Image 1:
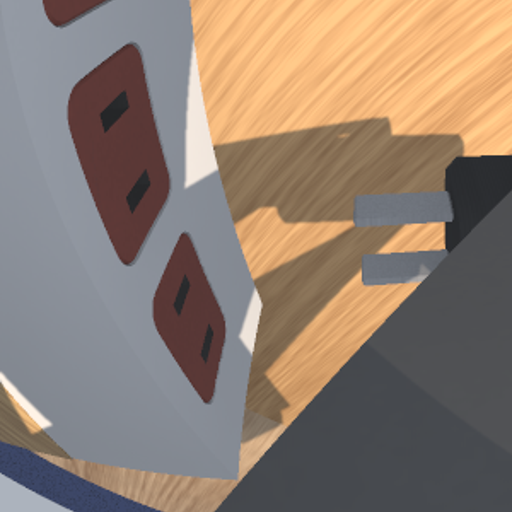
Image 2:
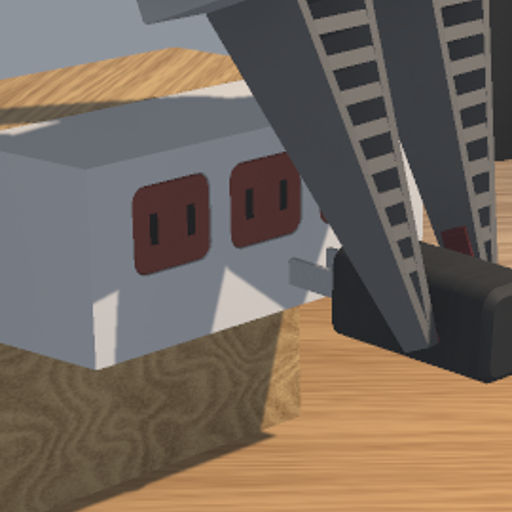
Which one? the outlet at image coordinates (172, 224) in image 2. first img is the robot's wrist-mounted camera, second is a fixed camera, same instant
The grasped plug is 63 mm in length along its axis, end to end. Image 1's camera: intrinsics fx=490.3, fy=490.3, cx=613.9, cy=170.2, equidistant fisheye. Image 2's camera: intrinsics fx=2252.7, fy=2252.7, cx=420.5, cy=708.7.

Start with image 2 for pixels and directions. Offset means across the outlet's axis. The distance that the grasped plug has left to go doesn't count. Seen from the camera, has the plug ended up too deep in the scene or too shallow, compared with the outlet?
Too deep
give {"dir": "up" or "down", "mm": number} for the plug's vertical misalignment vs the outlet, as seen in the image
{"dir": "down", "mm": 2.1}
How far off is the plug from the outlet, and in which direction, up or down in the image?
2.1 mm down
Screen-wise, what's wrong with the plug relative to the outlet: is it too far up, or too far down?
It's too far down on the screen.
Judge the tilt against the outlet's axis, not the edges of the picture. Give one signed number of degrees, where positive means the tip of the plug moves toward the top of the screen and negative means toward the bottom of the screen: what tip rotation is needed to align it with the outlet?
-3
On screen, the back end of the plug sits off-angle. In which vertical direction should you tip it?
Up
